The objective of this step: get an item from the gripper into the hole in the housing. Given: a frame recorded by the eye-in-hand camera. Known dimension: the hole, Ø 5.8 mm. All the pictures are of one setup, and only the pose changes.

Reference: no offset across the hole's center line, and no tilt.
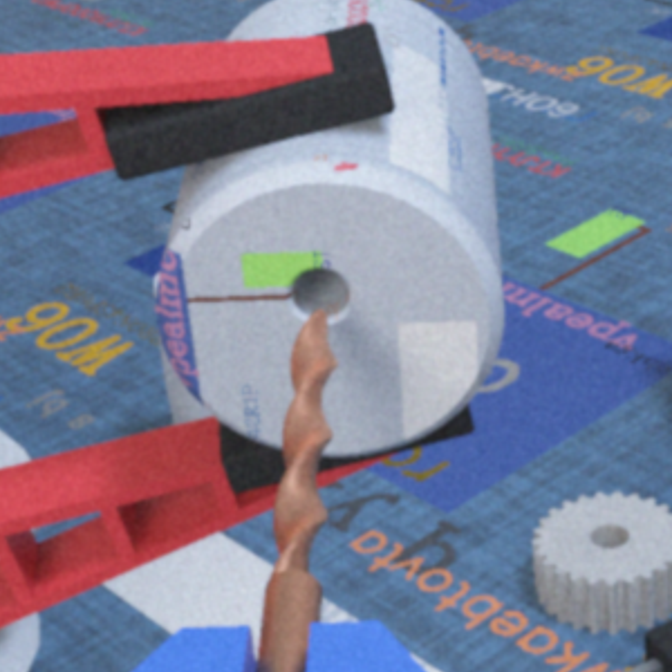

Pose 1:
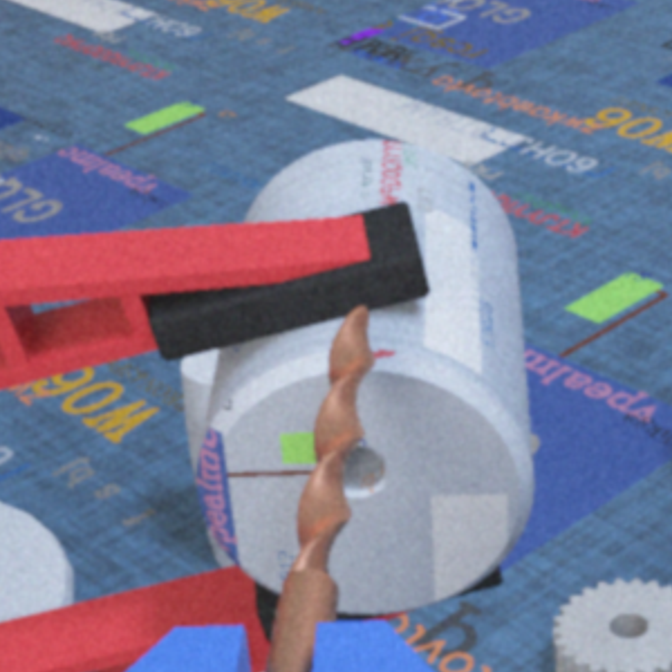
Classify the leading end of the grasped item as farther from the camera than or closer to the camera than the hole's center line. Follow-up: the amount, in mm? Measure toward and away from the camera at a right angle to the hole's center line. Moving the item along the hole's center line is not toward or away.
17.8 mm closer

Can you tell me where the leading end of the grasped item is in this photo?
[358, 325]

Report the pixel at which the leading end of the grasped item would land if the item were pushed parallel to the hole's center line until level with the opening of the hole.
[358, 323]
